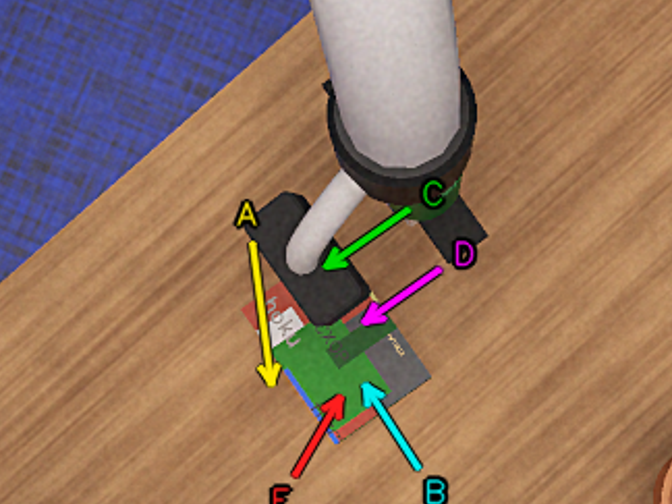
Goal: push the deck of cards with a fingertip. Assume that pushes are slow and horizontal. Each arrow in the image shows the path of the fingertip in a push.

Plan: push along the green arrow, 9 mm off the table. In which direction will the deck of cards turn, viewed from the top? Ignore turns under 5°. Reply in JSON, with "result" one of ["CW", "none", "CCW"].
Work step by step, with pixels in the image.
The push goes from (407, 210) to (326, 266).
In the image, it goes mostly left.
The center of mass is at (337, 343).
The push's line passes above the center of mass.
Pushing left, above the center of mass, turns it counterclockwise.
Answer: {"result": "CCW"}
